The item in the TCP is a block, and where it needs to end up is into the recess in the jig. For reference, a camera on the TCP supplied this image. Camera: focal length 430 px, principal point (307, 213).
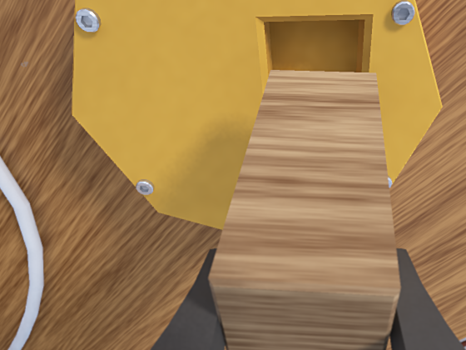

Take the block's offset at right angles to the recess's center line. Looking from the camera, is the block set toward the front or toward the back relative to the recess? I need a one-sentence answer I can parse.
It is set toward the back.
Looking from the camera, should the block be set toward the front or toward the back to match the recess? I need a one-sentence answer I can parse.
It should be set toward the front.
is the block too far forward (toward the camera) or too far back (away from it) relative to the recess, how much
too far back, 5.6 mm
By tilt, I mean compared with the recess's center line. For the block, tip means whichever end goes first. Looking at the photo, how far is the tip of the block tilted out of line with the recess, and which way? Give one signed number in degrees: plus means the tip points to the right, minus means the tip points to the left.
3.9°
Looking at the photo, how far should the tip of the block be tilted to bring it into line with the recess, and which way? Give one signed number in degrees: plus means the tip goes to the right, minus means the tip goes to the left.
-3.9°
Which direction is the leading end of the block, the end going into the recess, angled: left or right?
right
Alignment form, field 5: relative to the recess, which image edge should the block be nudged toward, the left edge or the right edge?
Left edge
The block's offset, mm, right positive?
1.6 mm
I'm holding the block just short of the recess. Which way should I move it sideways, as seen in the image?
Left.
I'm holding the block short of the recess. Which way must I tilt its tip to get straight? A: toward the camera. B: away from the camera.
B
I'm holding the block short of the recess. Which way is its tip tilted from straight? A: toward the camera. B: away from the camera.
A
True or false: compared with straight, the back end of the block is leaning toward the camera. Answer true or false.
false
